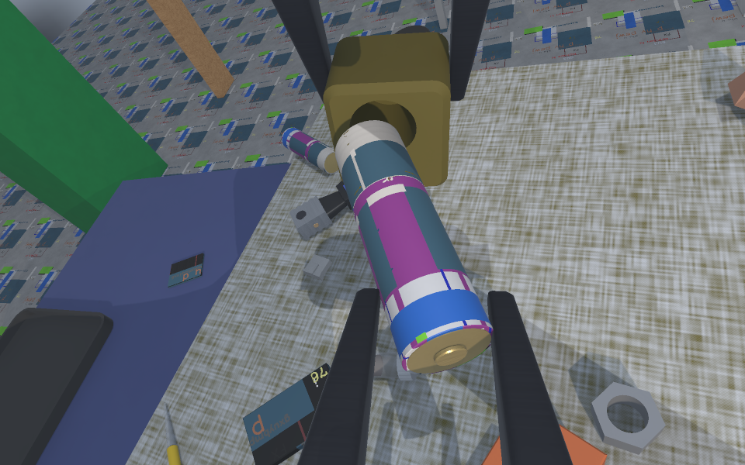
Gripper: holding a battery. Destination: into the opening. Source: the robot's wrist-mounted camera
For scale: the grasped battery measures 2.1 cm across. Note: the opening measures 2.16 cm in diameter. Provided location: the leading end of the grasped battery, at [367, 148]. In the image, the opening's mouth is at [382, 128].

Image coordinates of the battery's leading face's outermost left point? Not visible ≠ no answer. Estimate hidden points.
[334, 150]
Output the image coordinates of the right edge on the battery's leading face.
[399, 145]
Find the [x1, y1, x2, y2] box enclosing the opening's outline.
[349, 100, 416, 154]
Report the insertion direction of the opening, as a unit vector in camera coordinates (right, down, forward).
[0.09, -0.78, 0.62]
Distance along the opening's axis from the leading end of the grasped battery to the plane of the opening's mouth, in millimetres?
9.5 mm
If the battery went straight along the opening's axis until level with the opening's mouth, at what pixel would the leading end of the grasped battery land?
[370, 128]
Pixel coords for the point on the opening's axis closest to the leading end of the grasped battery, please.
[380, 148]
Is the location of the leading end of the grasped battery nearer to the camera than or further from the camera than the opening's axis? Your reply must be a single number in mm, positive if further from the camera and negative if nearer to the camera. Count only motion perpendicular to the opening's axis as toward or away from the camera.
0.7
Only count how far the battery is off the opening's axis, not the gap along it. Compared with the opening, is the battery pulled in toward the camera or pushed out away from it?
Pushed out
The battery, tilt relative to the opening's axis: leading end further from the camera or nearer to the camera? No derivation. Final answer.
Further
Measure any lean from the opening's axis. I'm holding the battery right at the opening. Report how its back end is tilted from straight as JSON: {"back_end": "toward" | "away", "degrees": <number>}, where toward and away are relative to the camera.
{"back_end": "toward", "degrees": 4}
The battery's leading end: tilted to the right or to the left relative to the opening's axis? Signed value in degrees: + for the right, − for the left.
-19
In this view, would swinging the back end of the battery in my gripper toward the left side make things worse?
No
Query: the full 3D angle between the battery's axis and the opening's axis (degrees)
20
